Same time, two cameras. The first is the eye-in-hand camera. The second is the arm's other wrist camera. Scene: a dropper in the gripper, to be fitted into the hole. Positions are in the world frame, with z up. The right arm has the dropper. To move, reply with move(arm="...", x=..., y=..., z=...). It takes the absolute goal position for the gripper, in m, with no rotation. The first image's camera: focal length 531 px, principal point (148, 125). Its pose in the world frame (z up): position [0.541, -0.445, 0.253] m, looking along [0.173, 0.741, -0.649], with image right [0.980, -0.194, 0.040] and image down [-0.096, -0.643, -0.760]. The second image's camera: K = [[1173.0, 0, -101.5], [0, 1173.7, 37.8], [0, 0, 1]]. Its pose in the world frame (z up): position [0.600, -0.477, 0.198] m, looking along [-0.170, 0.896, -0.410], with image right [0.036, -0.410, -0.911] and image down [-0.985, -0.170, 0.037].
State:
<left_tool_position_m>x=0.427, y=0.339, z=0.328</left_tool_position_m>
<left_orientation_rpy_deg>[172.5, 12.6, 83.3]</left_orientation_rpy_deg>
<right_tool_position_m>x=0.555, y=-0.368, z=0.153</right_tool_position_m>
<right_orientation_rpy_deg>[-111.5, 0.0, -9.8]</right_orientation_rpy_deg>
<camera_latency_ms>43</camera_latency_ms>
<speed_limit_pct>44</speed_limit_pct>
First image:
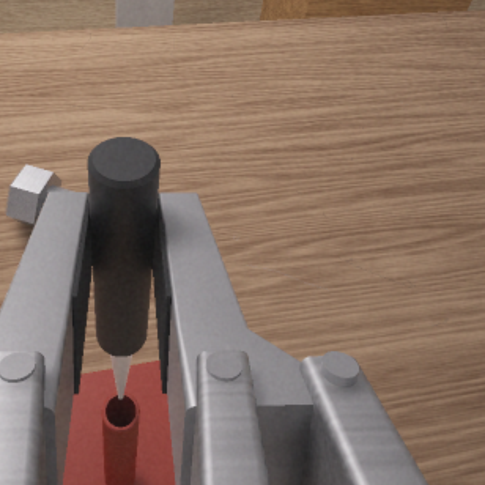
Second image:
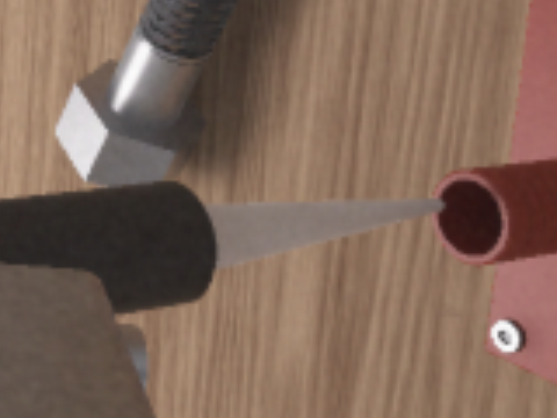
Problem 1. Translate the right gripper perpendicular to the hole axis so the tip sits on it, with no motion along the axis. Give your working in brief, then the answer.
Now at x=0.555, y=-0.368, z=0.153
Move by x=-0.001, y=-0.004, z=0.000
x: 0.555 - 0.001 = 0.554
y: -0.368 - 0.004 = -0.372
z: 0.153 + 0.000 = 0.153
Answer: move(arm="right", x=0.554, y=-0.372, z=0.153)
